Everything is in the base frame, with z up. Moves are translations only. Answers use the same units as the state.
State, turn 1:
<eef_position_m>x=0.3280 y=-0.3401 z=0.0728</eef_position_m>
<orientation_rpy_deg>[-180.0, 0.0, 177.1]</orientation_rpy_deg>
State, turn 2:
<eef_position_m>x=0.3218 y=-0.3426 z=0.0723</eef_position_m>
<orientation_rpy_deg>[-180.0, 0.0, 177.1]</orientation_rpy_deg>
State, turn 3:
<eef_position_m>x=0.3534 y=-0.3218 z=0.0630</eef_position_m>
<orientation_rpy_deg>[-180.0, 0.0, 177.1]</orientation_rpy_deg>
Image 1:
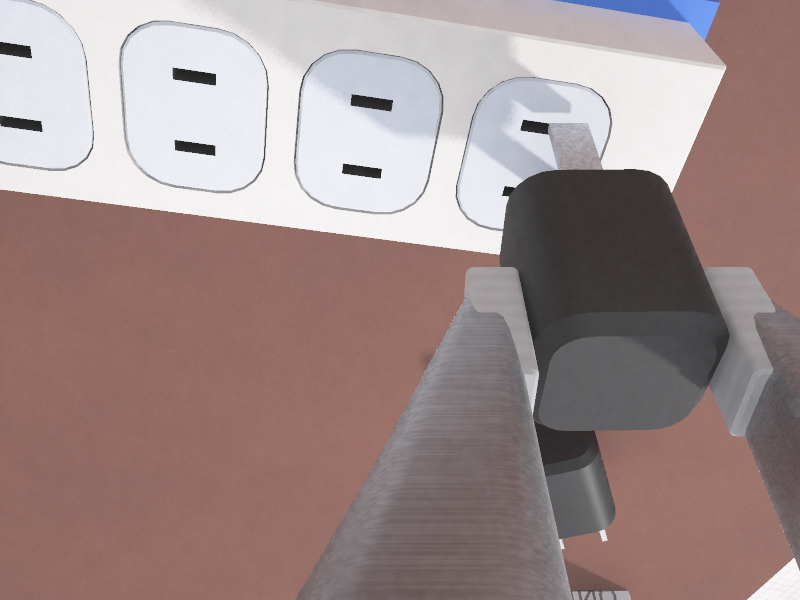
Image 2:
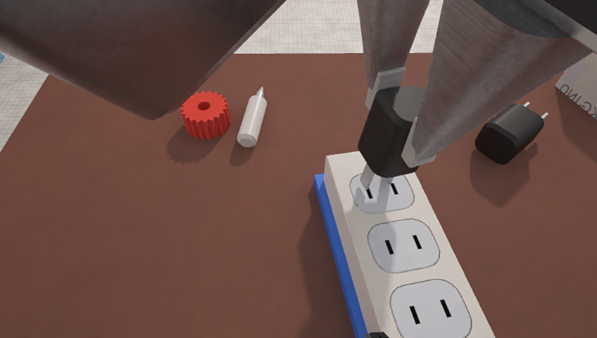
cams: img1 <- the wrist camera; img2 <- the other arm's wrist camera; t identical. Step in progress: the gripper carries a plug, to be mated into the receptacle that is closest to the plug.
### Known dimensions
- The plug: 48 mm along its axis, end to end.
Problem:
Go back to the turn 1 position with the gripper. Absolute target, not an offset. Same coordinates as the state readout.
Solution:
x=0.3280 y=-0.3401 z=0.0728
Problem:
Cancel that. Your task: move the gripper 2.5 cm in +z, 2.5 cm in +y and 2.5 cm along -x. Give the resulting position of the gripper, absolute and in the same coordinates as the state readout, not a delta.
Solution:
x=0.3284 y=-0.2968 z=0.0880
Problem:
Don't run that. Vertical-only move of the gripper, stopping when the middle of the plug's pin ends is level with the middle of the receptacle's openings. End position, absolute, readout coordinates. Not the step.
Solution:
x=0.3534 y=-0.3218 z=0.0619
